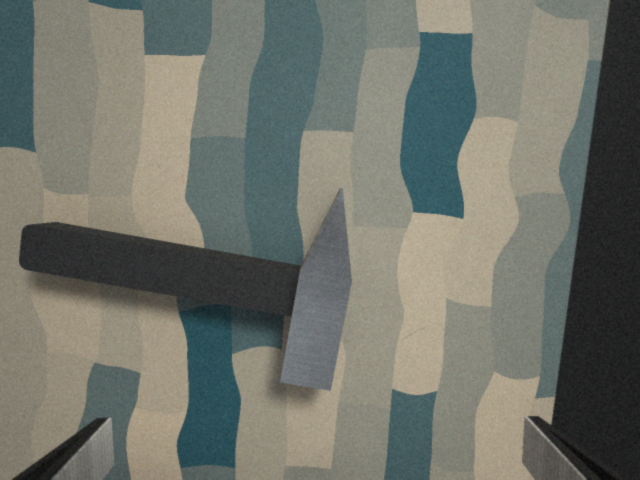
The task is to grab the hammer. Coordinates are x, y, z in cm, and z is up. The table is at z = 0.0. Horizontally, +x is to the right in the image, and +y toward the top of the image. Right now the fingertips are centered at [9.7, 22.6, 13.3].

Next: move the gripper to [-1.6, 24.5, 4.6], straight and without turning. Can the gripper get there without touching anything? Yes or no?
Yes

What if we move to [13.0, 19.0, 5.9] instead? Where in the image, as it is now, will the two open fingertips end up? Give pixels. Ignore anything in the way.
[270, 417] and [508, 416]

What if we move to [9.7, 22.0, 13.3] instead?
[114, 461] and [521, 459]

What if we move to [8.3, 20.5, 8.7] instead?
[140, 420] and [424, 419]

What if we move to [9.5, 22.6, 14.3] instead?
[86, 465] and [536, 463]
